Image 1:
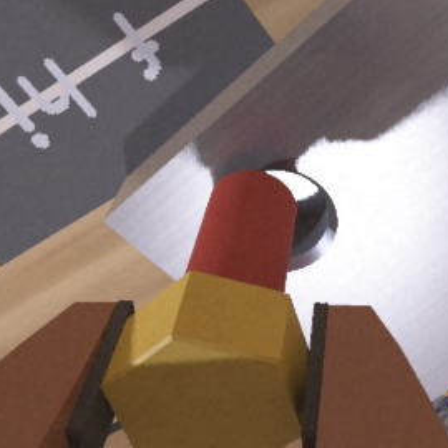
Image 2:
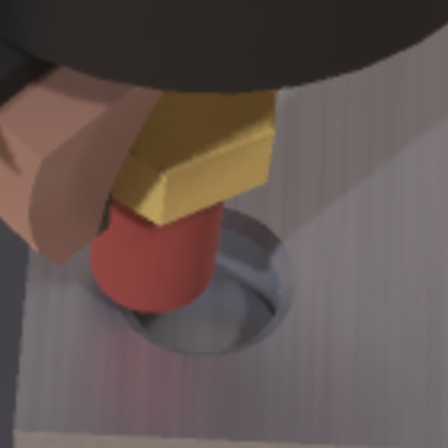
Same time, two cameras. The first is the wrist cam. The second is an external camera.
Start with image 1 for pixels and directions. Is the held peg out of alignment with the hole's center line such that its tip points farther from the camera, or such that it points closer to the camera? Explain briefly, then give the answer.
If it were straight, the held peg would be seen about 33° from end-on
It's seen about 39° from end-on
Its back end leans 39 - 33 = 6° farther from the camera, so its tip points closer to the camera
Answer: closer
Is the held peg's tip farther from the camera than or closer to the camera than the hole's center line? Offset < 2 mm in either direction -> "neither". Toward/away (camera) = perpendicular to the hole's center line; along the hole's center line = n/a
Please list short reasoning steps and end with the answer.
Image 1: tip at [253, 206], hole at [276, 221]
Image 2: tip at [152, 257], hole at [204, 280]
Let g be the gap along the axis, d the offset away from image 1's camera, and s the offset to the right in image 1
s ≈ -4.9 mm
In image 1 it looks -2.1 mm out along the axis: 0.56 g + 0.83 d + 0.03 s = -2.1
In image 2 it looks 2.7 mm out along the axis: 0.57 g - 0.68 d + 0.46 s = 2.7
Solving: g = 3.3 mm, d = -4.6 mm
Answer: closer
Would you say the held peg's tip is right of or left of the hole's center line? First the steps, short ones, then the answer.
Tip at [253, 206], hole at [276, 221]
Gap along the axis ≈ 3.2 mm
Pushed straight in, it lands at [255, 196]
Its miss has a component of 26.0 px left
Scale that way ≈ 5.3 px/mm
Offset = 26.0 / 5.3 = 4.9 mm
Answer: left
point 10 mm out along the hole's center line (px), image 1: [271, 253]
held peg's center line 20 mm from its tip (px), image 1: [234, 284]
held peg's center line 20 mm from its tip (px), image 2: [161, 175]
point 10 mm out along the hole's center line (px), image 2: [205, 234]
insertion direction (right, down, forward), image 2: [0.03, 0.54, 0.84]
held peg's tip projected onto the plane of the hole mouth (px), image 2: [152, 272]
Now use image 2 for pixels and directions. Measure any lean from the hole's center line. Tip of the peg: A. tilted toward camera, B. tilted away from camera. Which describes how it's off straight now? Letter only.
B
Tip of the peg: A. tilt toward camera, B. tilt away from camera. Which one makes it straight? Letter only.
A
